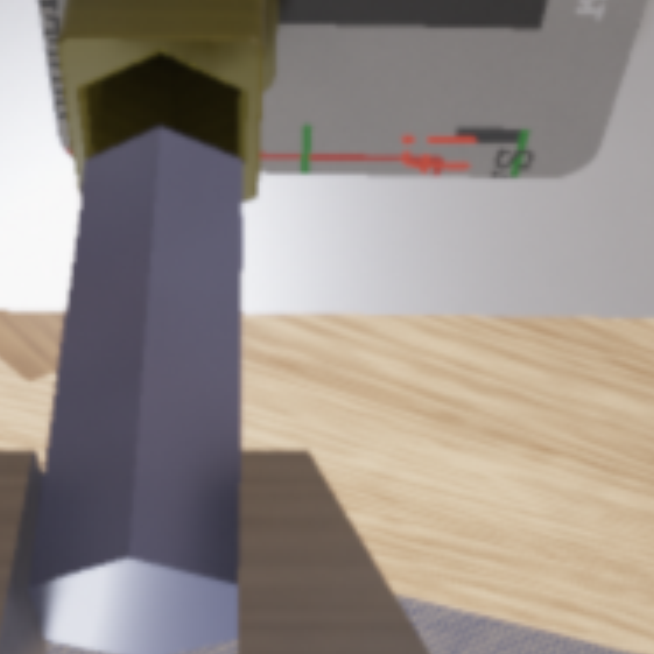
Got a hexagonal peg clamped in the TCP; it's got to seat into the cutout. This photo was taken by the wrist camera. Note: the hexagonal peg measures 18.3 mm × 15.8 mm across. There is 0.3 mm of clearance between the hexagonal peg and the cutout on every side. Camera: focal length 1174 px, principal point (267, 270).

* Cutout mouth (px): (164, 126)
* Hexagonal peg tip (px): (166, 193)
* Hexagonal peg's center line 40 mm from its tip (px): (143, 548)
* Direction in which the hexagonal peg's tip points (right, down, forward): [-0.01, -0.76, 0.65]
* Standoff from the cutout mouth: 10.1 mm

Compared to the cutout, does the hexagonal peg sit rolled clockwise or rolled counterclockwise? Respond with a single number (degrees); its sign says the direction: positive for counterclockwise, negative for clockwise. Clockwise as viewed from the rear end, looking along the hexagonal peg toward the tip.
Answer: 1
